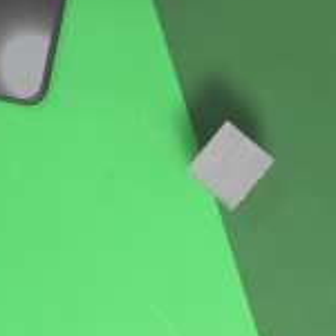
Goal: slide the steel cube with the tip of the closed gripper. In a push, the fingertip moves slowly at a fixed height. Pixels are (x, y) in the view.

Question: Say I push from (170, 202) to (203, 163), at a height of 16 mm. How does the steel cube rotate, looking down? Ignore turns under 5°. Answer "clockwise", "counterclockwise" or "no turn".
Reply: clockwise
